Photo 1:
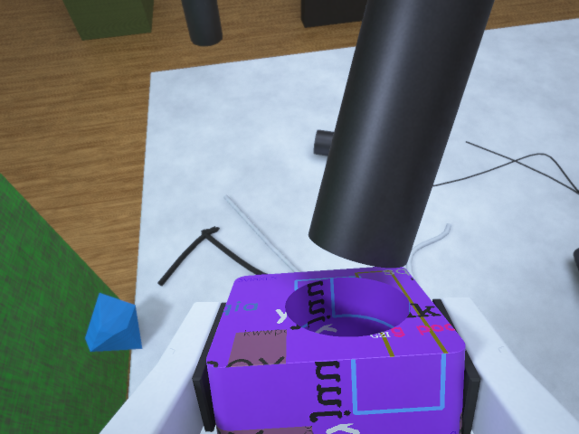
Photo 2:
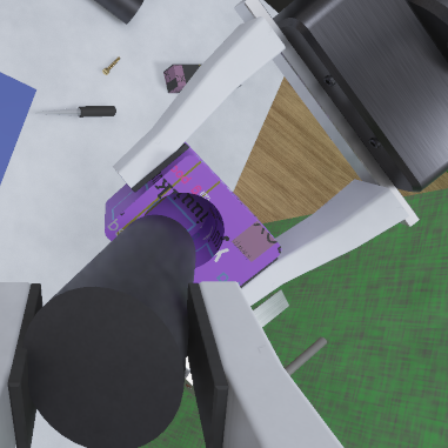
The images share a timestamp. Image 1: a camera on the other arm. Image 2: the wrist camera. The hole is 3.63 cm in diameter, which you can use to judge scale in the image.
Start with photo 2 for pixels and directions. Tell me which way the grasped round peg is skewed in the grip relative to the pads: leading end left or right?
Right

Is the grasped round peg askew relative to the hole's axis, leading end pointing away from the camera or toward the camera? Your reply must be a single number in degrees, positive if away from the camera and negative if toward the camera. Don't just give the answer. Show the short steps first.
Leading end at (156, 253)
50 mm back along its center line: (139, 286)
If it were straight, that would be at (171, 322)
The difference has a component of 39.2 px toward the camera
At about 2.91 px/mm, that's 39.2 / 2.91 = 13.5 mm
Its back end leans asin(13.5 / 50) = 16° that way, so its leading end points away from the camera
So: 16

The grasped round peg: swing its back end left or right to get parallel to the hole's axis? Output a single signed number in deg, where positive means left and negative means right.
-7
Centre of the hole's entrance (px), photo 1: (346, 302)
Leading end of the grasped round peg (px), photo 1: (356, 246)
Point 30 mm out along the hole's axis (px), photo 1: (341, 203)
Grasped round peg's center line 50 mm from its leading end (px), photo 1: (404, 83)
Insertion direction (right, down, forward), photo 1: [0.08, 0.97, 0.24]
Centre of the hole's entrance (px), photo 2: (181, 232)
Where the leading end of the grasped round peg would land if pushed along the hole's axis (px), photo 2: (153, 240)
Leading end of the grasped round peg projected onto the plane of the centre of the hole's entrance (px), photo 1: (358, 284)
